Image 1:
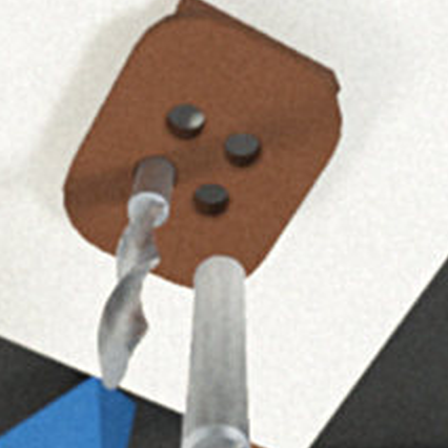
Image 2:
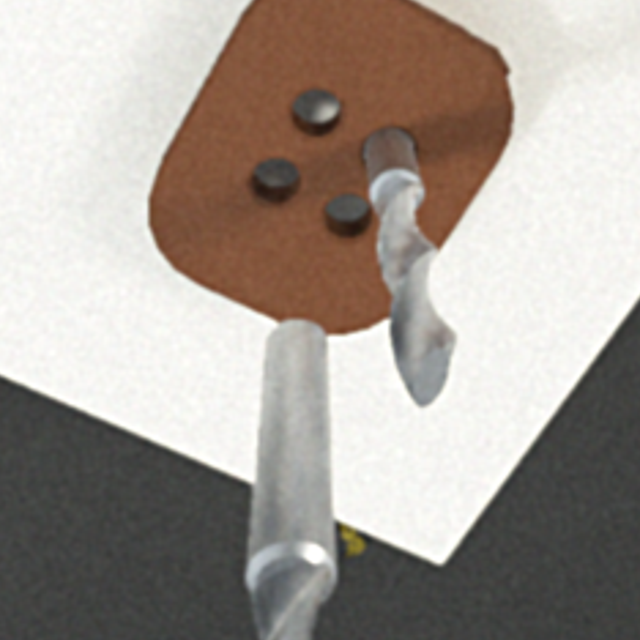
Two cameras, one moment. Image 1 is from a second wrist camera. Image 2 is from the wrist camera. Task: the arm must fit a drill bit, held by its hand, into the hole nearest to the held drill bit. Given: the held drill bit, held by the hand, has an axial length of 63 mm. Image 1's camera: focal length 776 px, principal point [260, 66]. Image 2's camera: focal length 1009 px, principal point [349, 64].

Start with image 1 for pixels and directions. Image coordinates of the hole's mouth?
[241, 152]
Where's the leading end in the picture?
[220, 275]
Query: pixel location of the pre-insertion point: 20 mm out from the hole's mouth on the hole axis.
[243, 211]
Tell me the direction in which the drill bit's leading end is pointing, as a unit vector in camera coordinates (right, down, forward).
[-0.04, -0.32, 0.95]
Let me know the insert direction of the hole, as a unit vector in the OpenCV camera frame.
[-0.04, -0.32, 0.95]
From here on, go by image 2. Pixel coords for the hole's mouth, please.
[276, 182]
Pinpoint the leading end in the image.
[296, 344]
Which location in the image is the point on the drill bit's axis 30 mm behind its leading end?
[290, 603]
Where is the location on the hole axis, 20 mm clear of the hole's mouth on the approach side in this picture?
[270, 260]
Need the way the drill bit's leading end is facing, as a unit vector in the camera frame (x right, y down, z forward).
[-0.04, -0.32, 0.95]
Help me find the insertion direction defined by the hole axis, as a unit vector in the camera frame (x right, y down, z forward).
[-0.04, -0.32, 0.95]
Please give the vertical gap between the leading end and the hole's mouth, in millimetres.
36.0 mm
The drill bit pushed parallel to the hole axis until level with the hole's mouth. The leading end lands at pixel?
[300, 182]
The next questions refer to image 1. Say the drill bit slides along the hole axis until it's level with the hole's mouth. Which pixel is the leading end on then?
[222, 152]
